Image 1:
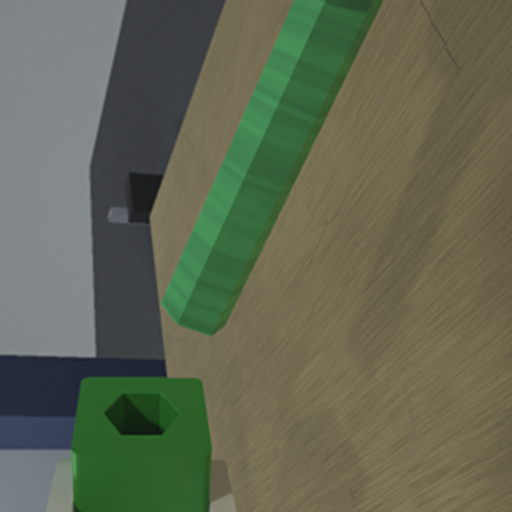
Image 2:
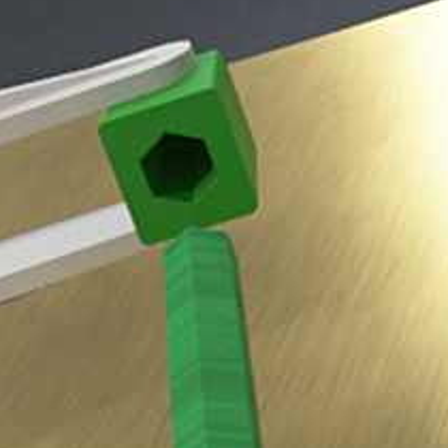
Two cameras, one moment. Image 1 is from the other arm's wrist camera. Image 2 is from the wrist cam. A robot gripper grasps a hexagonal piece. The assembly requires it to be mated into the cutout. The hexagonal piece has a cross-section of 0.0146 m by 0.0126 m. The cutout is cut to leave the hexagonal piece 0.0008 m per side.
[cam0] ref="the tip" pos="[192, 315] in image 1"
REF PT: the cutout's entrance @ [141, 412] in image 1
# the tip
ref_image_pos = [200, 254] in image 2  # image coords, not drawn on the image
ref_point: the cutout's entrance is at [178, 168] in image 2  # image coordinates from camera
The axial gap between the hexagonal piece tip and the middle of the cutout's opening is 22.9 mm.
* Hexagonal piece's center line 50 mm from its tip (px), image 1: [296, 91]
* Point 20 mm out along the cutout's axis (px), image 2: [172, 202]
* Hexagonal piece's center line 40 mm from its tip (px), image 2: [216, 425]
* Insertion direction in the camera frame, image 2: [0.01, -0.24, 0.97]
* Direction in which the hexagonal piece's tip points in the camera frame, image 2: [-0.09, -0.56, 0.83]
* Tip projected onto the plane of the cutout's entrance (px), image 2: [205, 211]
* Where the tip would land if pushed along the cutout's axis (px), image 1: [189, 406]

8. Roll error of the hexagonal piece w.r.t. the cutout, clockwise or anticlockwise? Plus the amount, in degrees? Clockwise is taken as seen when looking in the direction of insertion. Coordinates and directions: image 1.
Clockwise, 2°

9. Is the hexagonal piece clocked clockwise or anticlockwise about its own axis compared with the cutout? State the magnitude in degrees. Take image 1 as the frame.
Clockwise, 2°

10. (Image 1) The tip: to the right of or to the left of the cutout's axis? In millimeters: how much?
Right, 10.5 mm

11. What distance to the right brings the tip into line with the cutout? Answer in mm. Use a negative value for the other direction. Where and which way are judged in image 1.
-10.5

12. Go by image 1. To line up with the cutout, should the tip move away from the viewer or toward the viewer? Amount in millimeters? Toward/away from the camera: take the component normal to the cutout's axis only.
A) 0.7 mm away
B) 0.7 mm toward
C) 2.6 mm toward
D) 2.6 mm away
C

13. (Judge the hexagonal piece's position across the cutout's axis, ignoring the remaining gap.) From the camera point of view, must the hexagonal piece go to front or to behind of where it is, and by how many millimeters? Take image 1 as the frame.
To front, 2.6 mm

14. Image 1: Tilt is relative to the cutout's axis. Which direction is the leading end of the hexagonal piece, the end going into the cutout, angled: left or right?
left

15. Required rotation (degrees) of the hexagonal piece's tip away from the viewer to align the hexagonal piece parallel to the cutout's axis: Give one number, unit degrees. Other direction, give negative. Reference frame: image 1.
0

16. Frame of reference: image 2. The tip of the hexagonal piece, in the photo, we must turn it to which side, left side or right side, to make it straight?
right
